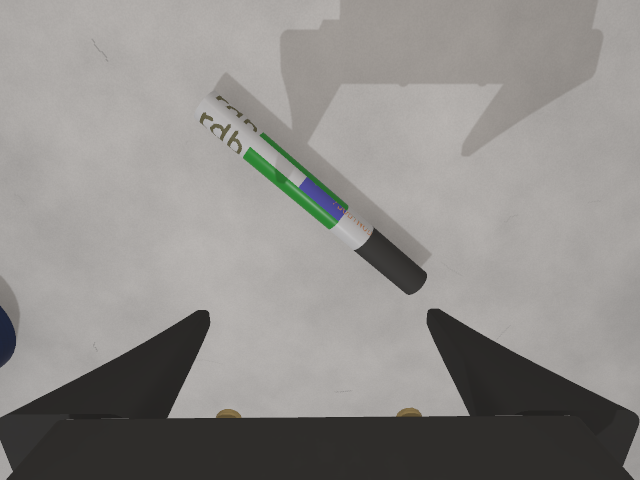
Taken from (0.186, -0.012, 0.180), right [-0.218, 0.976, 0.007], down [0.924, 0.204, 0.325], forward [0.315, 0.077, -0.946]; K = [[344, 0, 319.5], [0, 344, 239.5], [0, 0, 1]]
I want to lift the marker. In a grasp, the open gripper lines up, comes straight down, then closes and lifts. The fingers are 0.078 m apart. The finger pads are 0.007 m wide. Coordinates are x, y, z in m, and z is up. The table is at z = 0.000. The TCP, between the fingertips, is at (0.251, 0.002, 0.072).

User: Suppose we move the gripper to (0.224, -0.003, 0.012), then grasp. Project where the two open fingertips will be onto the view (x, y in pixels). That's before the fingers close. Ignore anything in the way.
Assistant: (240, 204) and (397, 203)

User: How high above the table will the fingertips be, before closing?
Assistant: 0.012 m

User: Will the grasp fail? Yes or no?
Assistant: Yes

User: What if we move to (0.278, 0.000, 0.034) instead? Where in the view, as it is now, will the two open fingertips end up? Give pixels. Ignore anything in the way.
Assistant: (221, 321) and (381, 320)

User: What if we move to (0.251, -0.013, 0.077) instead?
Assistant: (158, 317) and (388, 316)
